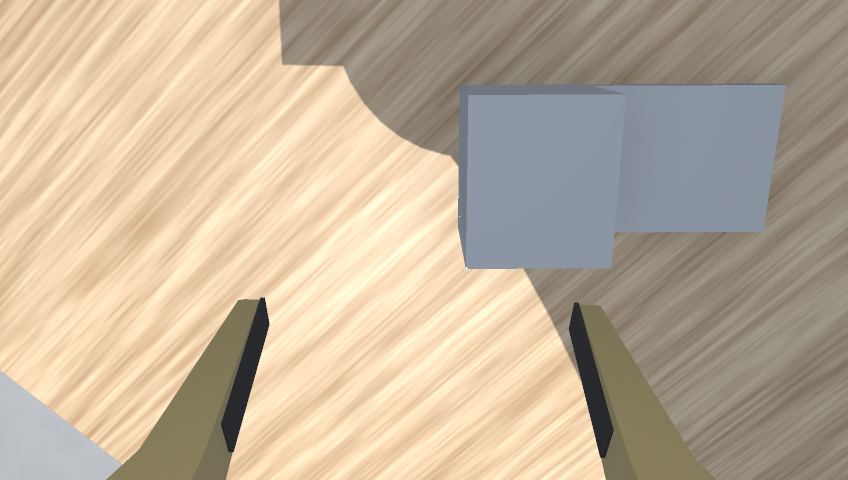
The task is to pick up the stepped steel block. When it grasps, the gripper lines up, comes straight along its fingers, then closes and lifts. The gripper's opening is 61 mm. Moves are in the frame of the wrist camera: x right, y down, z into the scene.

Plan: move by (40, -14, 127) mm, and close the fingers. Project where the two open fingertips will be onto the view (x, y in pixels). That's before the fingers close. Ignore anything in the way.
(446, 240) and (599, 243)

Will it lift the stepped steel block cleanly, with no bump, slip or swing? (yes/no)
no

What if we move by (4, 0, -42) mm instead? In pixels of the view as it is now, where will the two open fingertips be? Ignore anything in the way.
(218, 345) and (670, 352)

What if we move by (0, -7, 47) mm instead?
(309, 267) and (531, 271)

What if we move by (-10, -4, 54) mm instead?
(279, 277) and (493, 280)

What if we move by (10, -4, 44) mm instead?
(346, 278) and (572, 282)

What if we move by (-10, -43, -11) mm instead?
(200, 82) and (532, 88)

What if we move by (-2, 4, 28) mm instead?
(286, 312) and (534, 316)

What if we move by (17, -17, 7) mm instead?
(355, 225) and (644, 230)
